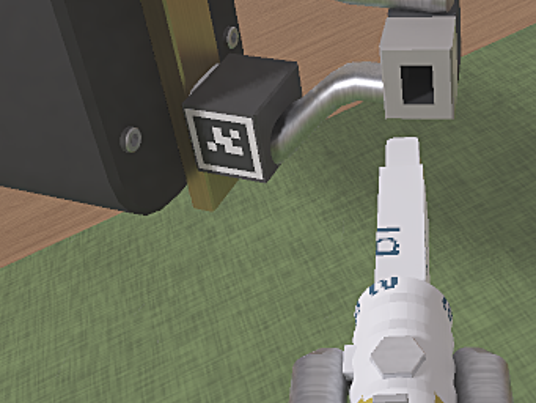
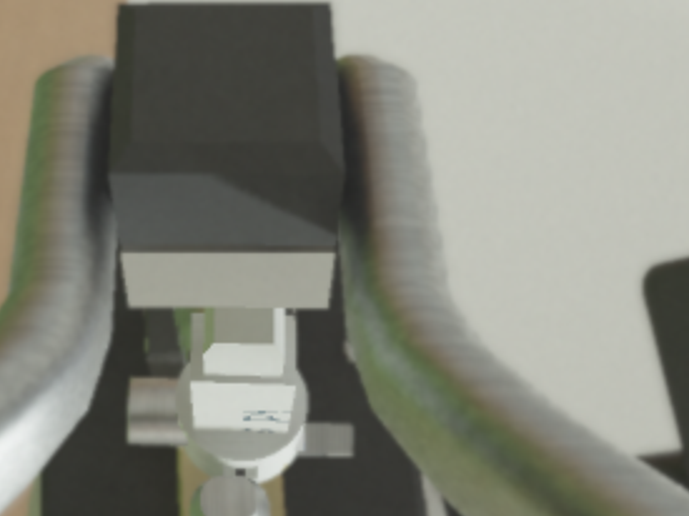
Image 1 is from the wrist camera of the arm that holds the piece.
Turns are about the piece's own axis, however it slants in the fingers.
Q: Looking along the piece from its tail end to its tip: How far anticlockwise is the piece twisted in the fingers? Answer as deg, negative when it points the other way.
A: 5
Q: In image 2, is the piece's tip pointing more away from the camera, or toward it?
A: toward
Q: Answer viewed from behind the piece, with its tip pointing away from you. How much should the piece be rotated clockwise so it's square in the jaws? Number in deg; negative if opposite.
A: 5
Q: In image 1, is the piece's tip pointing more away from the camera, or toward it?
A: away
